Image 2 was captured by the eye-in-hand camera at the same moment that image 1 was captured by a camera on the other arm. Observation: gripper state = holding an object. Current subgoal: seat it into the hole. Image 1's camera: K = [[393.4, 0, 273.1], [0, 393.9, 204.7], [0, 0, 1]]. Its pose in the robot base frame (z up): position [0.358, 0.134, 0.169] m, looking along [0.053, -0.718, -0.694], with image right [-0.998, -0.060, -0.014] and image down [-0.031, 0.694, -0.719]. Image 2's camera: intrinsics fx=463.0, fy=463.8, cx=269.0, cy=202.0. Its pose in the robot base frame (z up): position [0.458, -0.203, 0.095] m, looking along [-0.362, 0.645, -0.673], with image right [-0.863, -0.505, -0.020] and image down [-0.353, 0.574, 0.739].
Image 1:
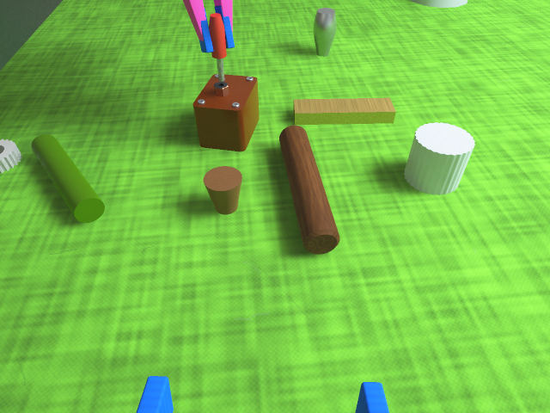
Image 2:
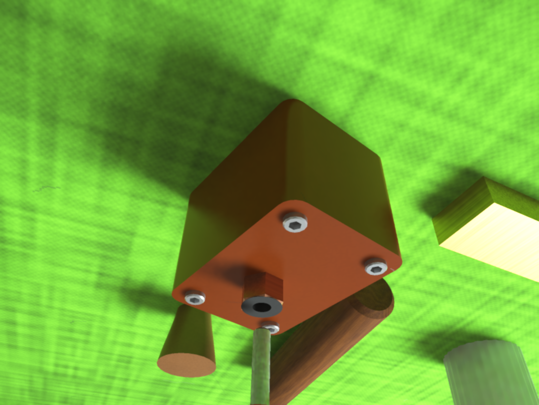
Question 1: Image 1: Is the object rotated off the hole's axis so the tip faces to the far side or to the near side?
far side
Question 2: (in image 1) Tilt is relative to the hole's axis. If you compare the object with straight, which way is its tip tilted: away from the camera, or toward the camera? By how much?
Away from the camera, 2 degrees
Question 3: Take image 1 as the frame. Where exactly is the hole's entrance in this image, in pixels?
(220, 85)
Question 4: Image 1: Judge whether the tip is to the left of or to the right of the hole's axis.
right
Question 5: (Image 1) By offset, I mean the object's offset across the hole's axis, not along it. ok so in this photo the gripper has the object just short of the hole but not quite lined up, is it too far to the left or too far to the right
too far to the right
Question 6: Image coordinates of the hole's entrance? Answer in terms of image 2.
(261, 307)
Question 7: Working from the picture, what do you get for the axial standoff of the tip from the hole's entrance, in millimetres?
4.3
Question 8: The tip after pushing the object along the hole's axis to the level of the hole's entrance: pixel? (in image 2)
(262, 313)
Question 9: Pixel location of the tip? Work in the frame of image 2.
(262, 329)
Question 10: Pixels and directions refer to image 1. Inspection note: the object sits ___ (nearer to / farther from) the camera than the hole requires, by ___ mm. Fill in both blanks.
Nearer to, 2.7 mm
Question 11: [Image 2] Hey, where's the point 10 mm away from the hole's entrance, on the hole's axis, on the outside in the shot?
(260, 347)
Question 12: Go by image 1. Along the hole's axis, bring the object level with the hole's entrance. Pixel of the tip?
(222, 86)
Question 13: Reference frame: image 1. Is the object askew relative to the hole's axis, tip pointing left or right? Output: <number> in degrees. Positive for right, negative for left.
-1
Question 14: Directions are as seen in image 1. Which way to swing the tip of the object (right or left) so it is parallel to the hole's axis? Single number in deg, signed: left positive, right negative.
-1
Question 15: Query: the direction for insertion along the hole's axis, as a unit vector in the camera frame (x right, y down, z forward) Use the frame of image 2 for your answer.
[0.02, -0.74, 0.67]
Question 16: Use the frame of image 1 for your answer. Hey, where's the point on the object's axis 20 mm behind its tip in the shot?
(219, 52)
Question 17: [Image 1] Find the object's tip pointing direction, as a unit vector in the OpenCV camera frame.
[0.00, 0.69, 0.72]
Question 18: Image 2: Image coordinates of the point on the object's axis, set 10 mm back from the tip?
(260, 372)
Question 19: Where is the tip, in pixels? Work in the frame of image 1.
(221, 80)
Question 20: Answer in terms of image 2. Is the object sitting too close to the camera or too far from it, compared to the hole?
Too far
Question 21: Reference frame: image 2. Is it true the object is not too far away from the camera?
No
